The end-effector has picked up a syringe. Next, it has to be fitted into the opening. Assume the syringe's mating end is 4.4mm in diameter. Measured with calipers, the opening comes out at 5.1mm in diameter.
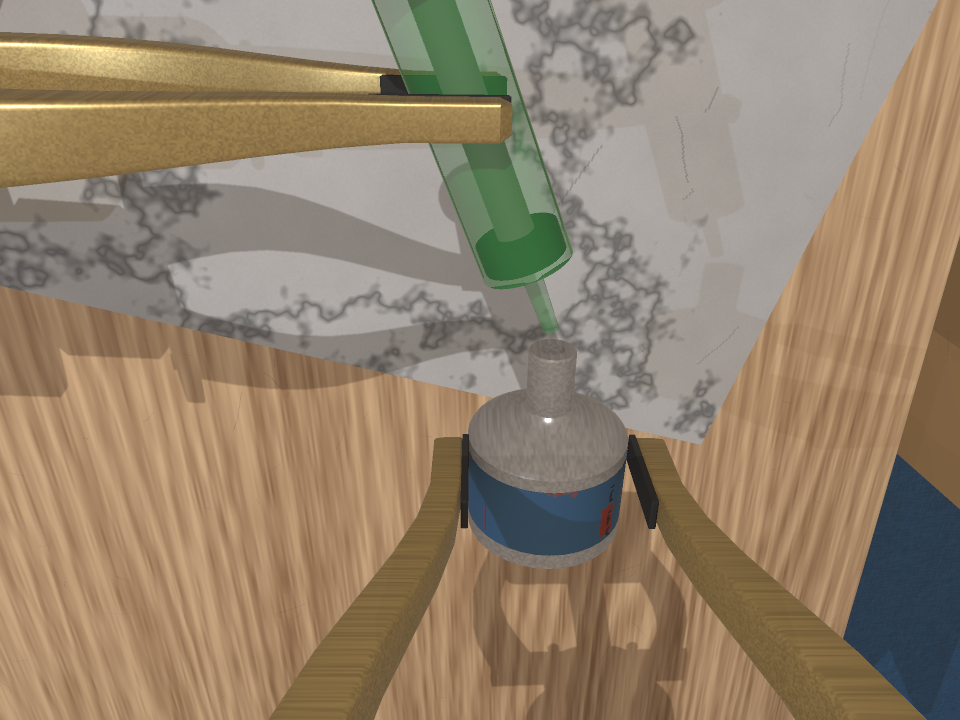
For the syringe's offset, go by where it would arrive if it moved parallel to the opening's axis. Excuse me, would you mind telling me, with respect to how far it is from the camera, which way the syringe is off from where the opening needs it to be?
Too far from the camera

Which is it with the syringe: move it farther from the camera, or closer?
Move it closer to the camera, 4 mm.

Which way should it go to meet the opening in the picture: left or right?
Right

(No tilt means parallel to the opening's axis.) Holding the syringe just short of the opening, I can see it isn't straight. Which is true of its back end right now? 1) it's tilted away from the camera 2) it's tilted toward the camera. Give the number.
2

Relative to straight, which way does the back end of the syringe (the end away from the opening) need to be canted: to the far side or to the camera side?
Far side

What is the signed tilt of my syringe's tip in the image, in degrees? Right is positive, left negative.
21°

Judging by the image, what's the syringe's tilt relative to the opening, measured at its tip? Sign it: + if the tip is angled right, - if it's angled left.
21°
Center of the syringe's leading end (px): (551,329)
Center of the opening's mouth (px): (552,349)
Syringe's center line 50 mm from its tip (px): (468,103)
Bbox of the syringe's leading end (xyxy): [543, 325, 558, 334]
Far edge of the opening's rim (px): (553,343)
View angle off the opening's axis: 62°
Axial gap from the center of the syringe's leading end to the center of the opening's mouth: 2 mm
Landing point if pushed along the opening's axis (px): (550,339)
